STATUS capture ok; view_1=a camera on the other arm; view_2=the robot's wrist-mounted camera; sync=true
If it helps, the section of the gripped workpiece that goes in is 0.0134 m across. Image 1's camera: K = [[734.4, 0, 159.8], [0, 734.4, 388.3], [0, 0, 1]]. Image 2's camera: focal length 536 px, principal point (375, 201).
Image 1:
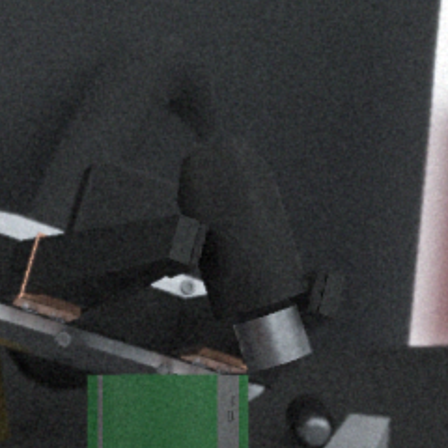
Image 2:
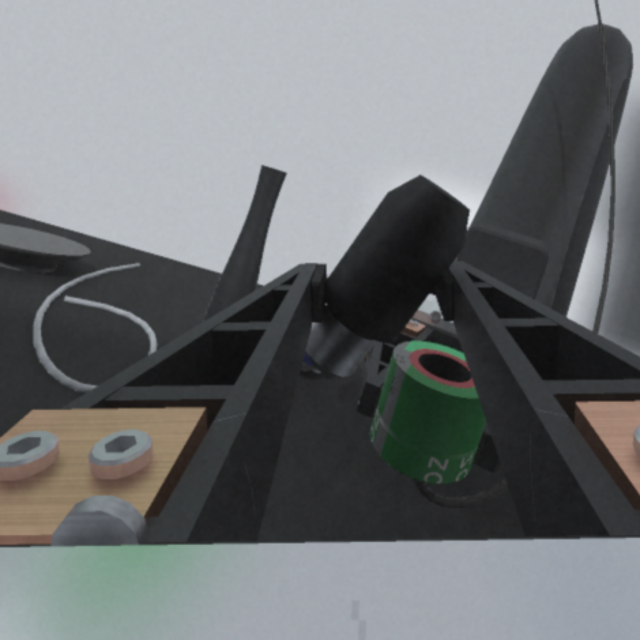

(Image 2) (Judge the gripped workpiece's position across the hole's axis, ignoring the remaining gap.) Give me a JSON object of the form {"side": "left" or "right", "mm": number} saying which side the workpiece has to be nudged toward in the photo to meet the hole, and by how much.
{"side": "right", "mm": 28}
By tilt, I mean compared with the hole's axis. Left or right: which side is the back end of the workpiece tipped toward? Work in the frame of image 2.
Right
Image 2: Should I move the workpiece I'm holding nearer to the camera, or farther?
I should move it farther.
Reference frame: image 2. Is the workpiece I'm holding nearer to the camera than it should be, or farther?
It's nearer than it should be.
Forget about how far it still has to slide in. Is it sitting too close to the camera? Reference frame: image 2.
Yes
